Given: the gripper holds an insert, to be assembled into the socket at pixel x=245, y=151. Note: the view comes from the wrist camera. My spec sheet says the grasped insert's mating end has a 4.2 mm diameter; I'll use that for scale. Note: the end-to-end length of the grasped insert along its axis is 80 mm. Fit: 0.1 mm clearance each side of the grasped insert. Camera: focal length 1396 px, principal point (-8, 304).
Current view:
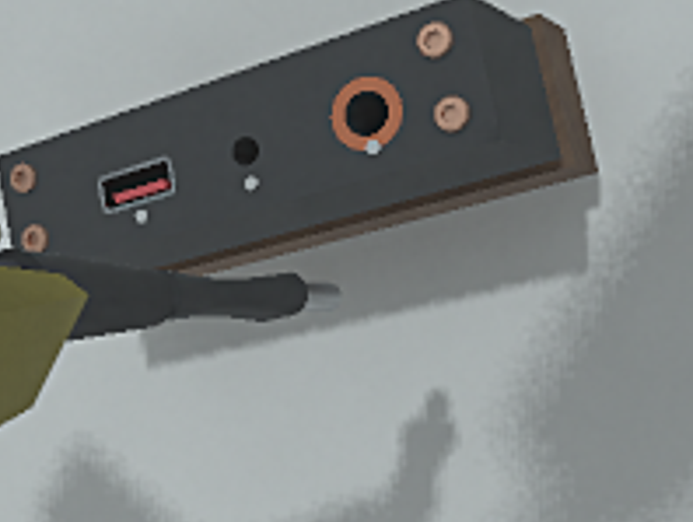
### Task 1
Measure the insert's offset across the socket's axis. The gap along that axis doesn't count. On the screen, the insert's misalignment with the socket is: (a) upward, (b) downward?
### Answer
(b) downward

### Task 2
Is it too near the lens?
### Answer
Yes

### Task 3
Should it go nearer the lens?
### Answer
No

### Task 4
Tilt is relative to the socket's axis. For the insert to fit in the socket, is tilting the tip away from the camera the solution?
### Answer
Yes
